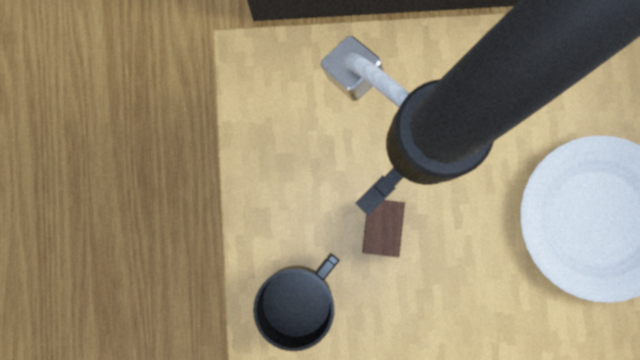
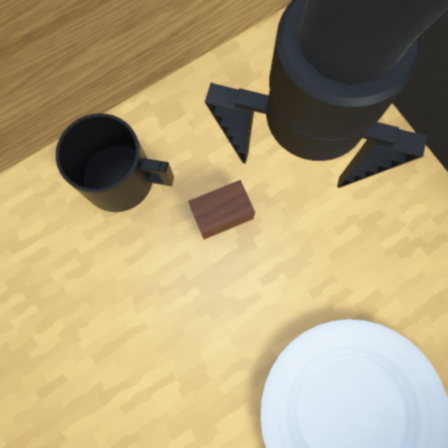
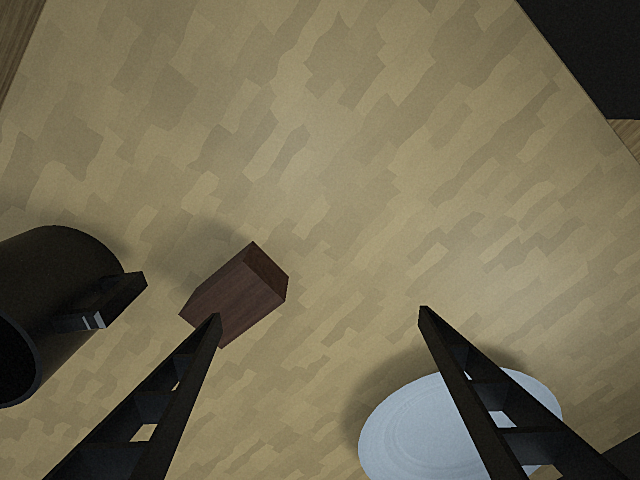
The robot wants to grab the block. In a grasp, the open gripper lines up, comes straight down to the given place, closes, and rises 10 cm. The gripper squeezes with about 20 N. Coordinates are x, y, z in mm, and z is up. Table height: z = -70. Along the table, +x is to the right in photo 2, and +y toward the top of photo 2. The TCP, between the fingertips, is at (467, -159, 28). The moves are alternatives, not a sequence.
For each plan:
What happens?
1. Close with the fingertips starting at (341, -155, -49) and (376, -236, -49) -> A finger hits the mug on the way in.
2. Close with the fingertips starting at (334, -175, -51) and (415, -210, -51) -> It slips out as the fingers close.
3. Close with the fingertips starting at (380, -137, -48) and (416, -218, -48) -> It's held firmly, and lifts cleanly.
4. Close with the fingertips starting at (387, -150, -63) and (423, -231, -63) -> It's held firmly, and lifts cleanly.
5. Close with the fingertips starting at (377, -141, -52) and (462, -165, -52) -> It slips out as the fingers close.
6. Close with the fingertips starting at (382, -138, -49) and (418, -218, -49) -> It's held firmly, and lifts cleanly.
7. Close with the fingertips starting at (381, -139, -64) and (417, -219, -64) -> It's held firmly, and lifts cleanly.
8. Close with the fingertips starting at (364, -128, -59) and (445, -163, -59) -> It slips out as the fingers close.
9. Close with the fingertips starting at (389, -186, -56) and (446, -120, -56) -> A finger hits the block on the way in.
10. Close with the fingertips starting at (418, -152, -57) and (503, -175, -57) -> A finger hits the block on the way in.
